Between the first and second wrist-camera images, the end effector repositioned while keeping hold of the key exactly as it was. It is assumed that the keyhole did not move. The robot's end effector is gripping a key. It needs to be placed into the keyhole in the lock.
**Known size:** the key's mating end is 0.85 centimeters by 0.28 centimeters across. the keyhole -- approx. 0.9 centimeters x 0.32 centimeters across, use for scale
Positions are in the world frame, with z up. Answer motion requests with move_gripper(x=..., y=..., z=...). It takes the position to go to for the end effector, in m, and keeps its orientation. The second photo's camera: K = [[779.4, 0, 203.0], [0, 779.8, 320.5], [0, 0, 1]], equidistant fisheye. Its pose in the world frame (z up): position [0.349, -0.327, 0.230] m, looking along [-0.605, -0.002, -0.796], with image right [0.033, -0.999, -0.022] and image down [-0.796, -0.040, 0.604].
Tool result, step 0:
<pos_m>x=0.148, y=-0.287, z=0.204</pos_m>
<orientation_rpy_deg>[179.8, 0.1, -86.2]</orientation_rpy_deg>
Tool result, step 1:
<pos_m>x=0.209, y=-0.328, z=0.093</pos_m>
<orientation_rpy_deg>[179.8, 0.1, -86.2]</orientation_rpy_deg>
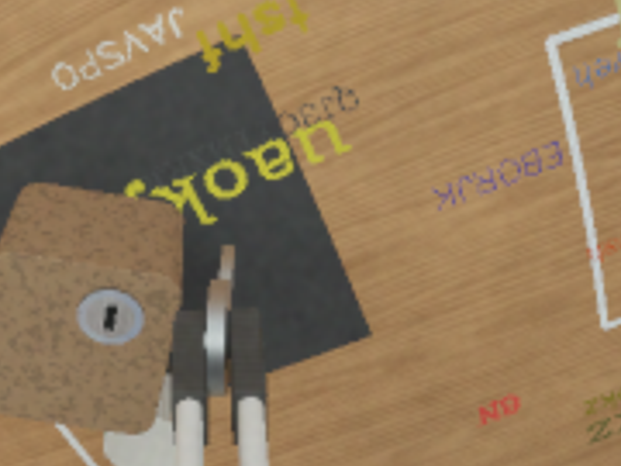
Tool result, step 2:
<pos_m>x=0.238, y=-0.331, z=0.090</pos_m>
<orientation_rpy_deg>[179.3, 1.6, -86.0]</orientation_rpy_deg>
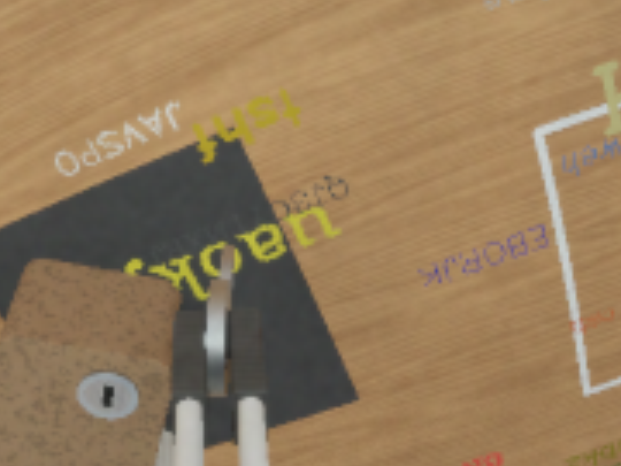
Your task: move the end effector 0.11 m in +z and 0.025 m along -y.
move_gripper(x=0.238, y=-0.356, z=0.200)
